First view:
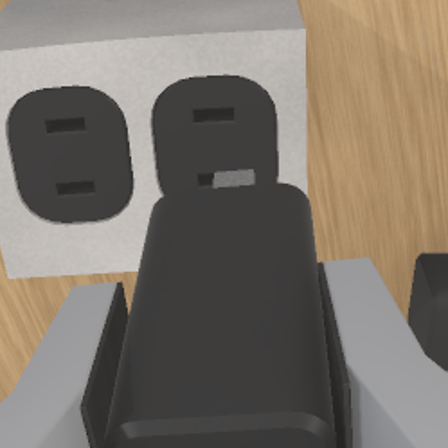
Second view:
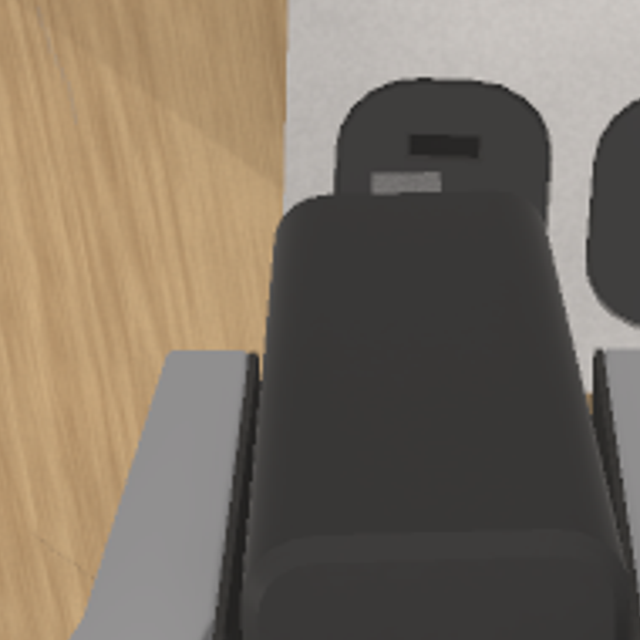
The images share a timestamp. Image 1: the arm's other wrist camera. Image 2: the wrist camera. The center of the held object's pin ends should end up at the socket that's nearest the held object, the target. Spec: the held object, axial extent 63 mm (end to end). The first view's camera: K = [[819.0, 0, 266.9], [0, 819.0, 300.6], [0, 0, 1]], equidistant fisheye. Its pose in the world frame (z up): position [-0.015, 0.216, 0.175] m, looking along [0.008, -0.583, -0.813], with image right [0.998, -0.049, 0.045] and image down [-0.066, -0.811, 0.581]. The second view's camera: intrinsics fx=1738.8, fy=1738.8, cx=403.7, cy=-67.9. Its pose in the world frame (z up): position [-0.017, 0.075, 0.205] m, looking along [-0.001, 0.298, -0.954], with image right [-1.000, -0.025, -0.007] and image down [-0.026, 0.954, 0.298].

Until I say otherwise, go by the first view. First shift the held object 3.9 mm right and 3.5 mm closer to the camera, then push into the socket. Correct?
Not yet. That move goes the wrong way. Tilt the held object's tail end 2 degrees right, pivoting on its tip. Turn it 3 degrees clockwise, as seen from its tail end. Move the held object 3.9 mm left and 3.5 mm closer to the camera. Then push it straight in.

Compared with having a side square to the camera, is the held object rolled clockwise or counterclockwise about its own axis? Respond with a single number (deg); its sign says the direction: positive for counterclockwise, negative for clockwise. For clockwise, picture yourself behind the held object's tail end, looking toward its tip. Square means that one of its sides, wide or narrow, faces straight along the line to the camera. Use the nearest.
8
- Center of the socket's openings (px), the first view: (215, 148)
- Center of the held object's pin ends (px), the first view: (238, 208)
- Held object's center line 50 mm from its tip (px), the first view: (230, 425)
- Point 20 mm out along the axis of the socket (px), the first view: (214, 202)
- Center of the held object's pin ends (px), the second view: (406, 240)
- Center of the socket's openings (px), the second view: (441, 203)
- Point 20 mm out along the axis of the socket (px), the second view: (444, 300)
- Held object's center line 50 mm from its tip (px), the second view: (428, 587)
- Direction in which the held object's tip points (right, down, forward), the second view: [-0.03, -0.29, 0.96]
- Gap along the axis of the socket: 15.6 mm
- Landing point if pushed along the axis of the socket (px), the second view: (407, 169)
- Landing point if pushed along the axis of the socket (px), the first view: (237, 166)

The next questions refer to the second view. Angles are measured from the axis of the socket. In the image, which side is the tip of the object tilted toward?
Left

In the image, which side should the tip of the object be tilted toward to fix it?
Right
